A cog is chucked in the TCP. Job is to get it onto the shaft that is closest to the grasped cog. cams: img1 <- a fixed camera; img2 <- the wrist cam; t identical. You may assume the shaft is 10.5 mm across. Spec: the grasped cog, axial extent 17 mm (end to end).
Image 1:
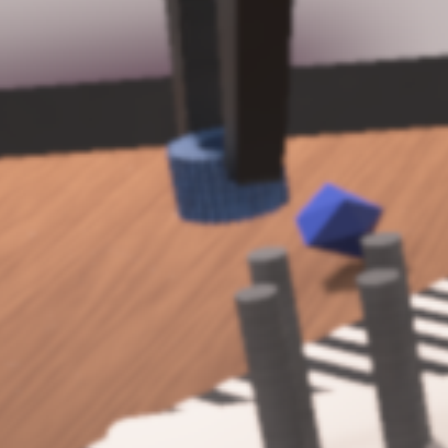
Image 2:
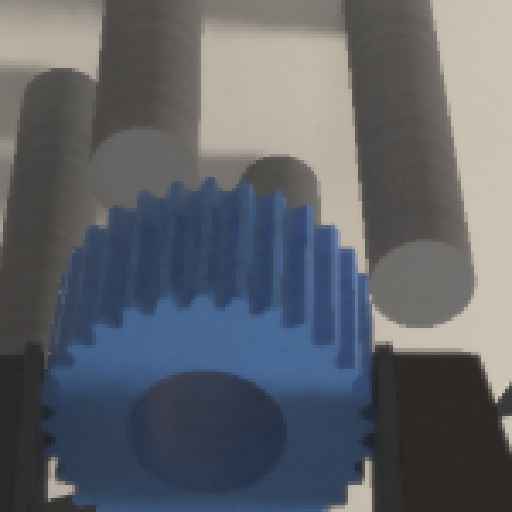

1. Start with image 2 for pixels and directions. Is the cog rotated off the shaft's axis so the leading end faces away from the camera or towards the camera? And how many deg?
0°

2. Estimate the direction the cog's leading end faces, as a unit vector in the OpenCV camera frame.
[0.04, -0.65, 0.76]

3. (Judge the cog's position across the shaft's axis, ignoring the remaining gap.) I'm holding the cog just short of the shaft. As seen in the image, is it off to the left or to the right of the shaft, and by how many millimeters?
To the right, 6.9 mm

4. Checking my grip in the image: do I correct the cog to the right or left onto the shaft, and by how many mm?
Left, 6.9 mm

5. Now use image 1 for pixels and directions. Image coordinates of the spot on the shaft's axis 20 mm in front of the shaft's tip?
(241, 215)

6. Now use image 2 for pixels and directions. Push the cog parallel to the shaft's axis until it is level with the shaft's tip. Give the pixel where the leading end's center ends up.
(216, 182)

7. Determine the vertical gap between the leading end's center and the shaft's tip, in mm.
20.6 mm

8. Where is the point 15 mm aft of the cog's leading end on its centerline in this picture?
(207, 421)

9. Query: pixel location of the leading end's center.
(215, 312)

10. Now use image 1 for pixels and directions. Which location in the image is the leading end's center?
(234, 206)

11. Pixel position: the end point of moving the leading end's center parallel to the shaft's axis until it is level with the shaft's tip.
(249, 284)

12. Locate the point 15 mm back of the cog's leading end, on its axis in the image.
(224, 148)

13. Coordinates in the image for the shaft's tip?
(255, 292)

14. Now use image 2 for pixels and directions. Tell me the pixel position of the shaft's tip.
(143, 176)

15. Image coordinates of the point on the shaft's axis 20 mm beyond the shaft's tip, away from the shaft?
(136, 300)

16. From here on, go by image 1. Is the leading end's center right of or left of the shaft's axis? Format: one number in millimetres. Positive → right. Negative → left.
-1.1

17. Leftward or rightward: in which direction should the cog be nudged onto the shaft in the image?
Rightward
